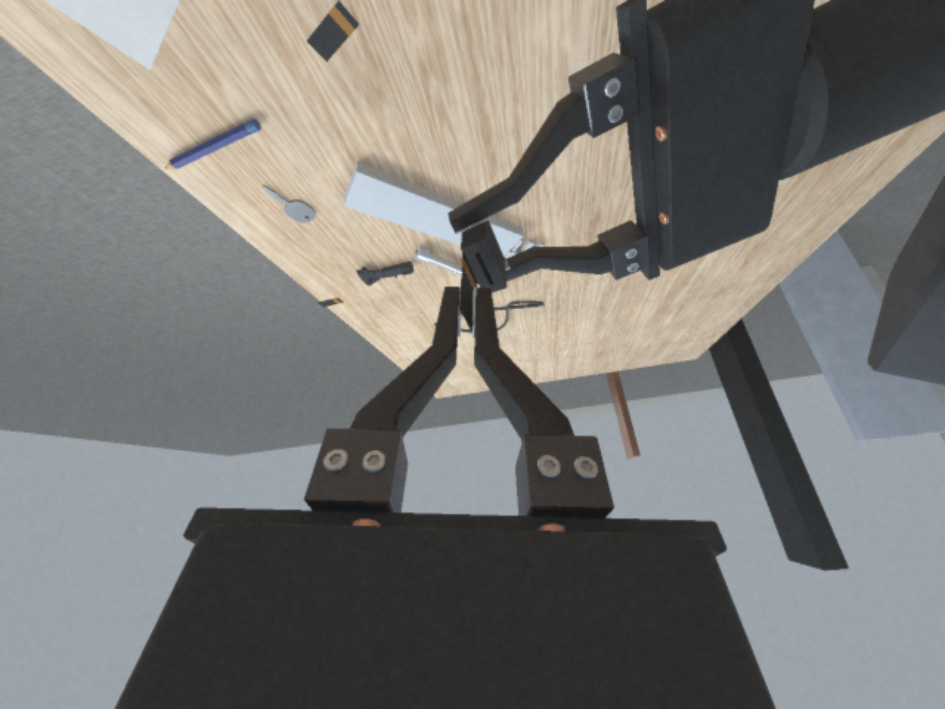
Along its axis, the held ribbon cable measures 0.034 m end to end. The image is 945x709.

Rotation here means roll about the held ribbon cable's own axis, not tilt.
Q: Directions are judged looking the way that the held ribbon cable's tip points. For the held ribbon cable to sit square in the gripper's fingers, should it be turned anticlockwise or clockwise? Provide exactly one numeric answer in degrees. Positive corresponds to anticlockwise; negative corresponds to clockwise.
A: -23
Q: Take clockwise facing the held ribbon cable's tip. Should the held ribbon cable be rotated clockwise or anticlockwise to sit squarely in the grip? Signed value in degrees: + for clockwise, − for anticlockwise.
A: -23
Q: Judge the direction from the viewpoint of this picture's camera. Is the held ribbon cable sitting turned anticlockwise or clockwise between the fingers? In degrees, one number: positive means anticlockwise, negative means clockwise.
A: 23
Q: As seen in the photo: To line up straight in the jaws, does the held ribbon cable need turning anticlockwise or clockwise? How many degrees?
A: 23° clockwise
